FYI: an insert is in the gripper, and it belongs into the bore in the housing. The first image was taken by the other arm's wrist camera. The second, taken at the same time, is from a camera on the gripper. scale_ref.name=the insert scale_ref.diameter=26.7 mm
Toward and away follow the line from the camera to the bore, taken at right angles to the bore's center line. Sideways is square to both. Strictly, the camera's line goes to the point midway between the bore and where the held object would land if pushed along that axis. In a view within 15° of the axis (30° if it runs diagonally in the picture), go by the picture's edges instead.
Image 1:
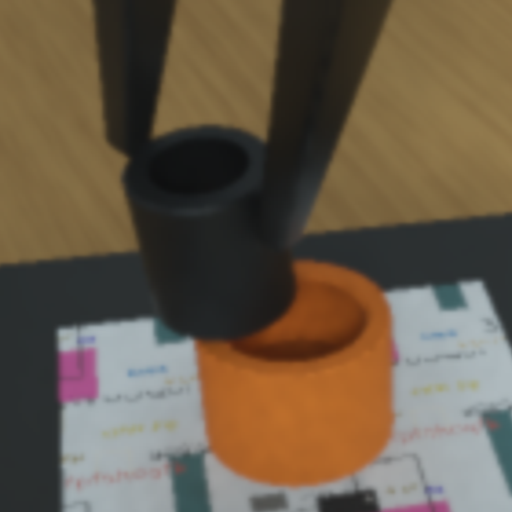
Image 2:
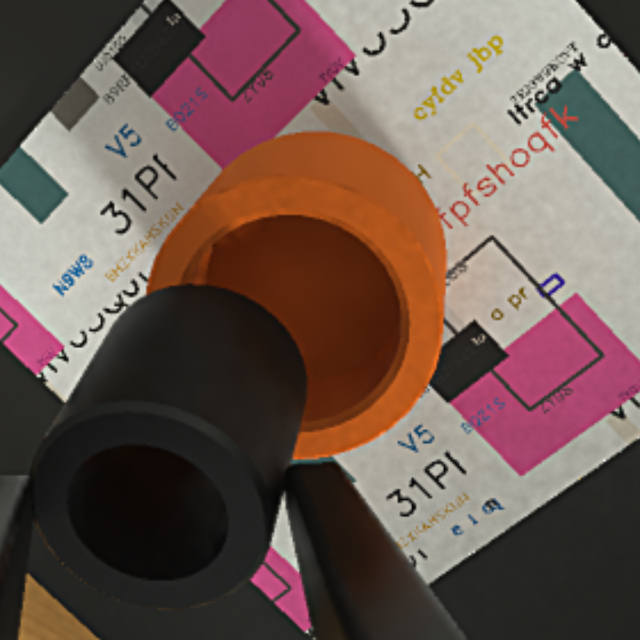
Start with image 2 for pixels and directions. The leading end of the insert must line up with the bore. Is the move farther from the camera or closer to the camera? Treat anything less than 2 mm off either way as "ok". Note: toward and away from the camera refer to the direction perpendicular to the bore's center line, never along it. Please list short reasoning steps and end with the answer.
Image 2: leading end at [202, 381], bore at [289, 325]
Image 1: leading end at [226, 294], bore at [292, 315]
Let g be the gap along the axis, d the offset away from image 2's camera, and s the offset to the right in image 2
s ≈ -6.9 mm
In image 2 it looks 10.5 mm out along the axis: 0.36 g + 0.93 d + 0.06 s = 10.5
In image 1 it looks 4.7 mm out along the axis: 0.81 g - 0.26 d - 0.52 s = 4.7
Solving: g = 4.6 mm, d = 10.0 mm
Answer: Closer
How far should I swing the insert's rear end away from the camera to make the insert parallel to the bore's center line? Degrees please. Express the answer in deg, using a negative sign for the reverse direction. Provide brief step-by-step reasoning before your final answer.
Leading end at [202, 381]
20 mm back along its center line: [166, 466]
If it were straight, that would be at [166, 449]
The difference has a component of 15.7 px farther from the camera
At about 7.81 px/mm, that's 15.7 / 7.81 = 2.0 mm
Its rear end leans asin(2.0 / 20) = 6° that way, so its leading end points closer to the camera
Answer: -6
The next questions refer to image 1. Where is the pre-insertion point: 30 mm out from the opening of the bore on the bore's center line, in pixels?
[282, 178]
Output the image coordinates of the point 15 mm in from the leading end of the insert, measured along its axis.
[212, 231]
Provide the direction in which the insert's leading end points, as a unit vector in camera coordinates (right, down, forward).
[-0.01, 0.71, 0.70]
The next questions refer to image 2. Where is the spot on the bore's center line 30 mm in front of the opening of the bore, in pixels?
[249, 424]
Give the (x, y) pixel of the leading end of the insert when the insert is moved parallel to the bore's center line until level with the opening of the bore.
[209, 367]
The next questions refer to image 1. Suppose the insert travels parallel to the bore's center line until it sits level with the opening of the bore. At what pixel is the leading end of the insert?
[228, 314]
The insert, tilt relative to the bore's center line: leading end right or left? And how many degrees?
4° right
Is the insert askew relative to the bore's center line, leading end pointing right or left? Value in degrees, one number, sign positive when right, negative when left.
4
